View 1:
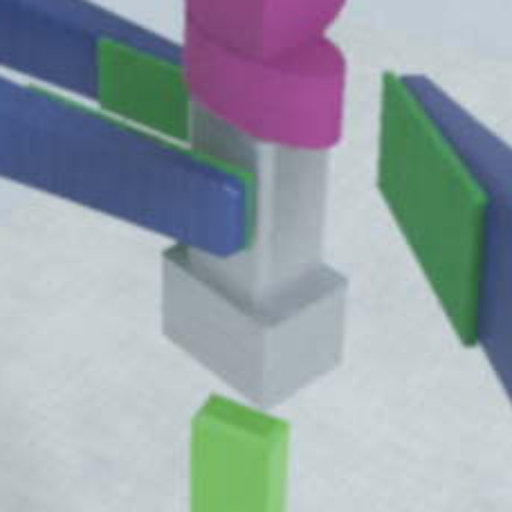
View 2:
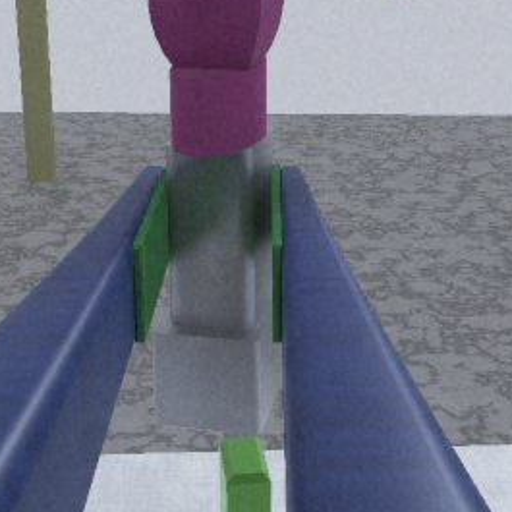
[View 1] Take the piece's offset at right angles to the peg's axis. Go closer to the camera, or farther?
Closer.
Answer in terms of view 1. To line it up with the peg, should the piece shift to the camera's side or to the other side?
the camera's side
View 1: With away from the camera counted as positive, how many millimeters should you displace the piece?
-3 mm
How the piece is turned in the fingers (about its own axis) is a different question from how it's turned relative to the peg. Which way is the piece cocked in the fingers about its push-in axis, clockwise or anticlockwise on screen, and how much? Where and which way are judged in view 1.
clockwise, 12°
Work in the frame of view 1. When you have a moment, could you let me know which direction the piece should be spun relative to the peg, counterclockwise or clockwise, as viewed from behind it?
Counterclockwise
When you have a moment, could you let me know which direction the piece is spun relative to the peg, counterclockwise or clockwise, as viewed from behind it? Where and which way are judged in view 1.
Clockwise
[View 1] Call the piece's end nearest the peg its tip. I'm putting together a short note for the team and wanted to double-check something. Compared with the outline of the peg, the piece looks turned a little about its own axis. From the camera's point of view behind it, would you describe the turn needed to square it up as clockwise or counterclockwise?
Counterclockwise
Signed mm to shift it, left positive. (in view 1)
1 mm
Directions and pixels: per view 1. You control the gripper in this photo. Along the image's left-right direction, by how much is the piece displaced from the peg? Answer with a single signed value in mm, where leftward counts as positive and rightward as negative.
-1 mm
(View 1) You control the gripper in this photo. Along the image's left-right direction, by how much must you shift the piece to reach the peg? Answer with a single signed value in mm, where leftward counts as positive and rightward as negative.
+1 mm
